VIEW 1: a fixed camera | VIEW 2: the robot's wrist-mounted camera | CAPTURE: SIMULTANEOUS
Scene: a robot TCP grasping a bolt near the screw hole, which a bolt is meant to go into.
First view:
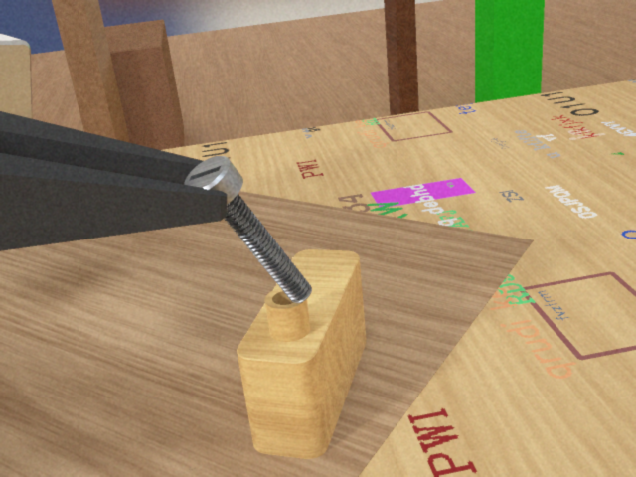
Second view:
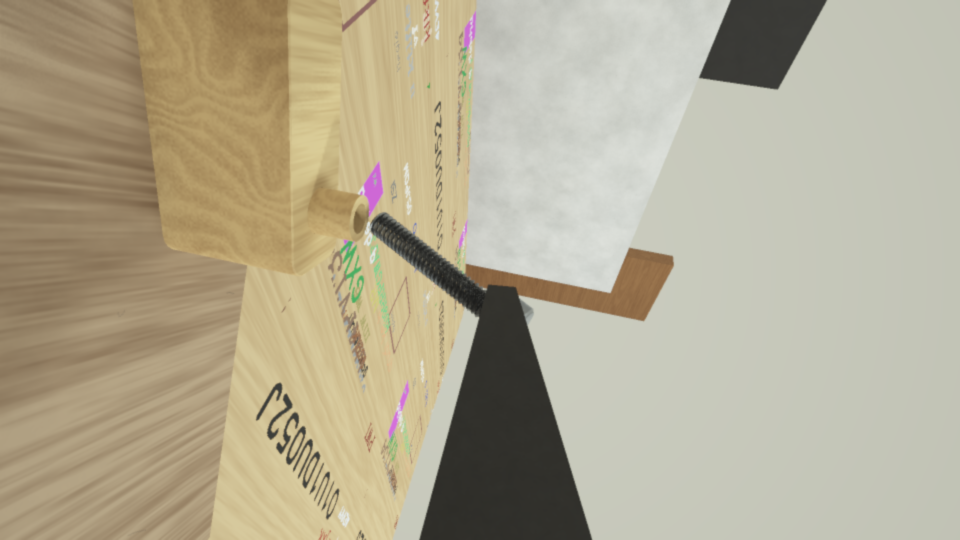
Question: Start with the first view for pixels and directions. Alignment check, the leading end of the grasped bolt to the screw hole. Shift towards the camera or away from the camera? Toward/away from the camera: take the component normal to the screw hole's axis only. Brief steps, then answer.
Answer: The first view: leading end at (301, 294), screw hole at (285, 297)
The second view: leading end at (378, 222), screw hole at (359, 218)
Let g be the gap along the axis, d the offset away from the first view's camera, and s the offset to the right in the first view
s ≈ 5.2 mm
In the first view it looks 0.4 mm out along the axis: 0.86 g + 0.51 d - 0.01 s = 0.4
In the second view it looks 5.4 mm out along the axis: 0.93 g - 0.24 d + 0.28 s = 5.4
Solving: g = 3.1 mm, d = -4.4 mm
So: away

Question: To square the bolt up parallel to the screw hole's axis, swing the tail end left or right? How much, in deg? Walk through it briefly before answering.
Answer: Leading end at (301, 294)
50 mm back along its center line: (211, 182)
If it were straight, that would be at (283, 143)
The difference has a component of 74.9 px left
At about 3.59 px/mm, that's 74.9 / 3.59 = 20.9 mm
Its tail end leans asin(20.9 / 50) = 25° that way, so its leading end points right
So: right, 25 degrees

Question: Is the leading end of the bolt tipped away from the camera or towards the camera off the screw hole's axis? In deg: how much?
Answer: away, 12 degrees

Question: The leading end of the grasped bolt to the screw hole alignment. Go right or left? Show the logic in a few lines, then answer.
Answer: Leading end at (301, 294), screw hole at (285, 297)
Gap along the axis ≈ 3.1 mm
Pushed straight in, it lands at (302, 302)
Its miss has a component of 16.4 px right
Scale that way ≈ 3.14 px/mm
Offset = 16.4 / 3.14 = 5.2 mm
So: left

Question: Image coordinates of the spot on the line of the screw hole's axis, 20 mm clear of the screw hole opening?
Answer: (278, 242)

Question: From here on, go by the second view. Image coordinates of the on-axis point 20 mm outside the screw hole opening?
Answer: (427, 231)

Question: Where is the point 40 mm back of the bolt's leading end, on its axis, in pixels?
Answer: (480, 302)

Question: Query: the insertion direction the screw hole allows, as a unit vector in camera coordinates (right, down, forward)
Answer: [-0.97, -0.20, 0.11]

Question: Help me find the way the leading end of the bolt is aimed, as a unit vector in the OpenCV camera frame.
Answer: [-0.76, -0.58, 0.27]

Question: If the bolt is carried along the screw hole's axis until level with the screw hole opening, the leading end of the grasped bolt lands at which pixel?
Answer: (368, 220)
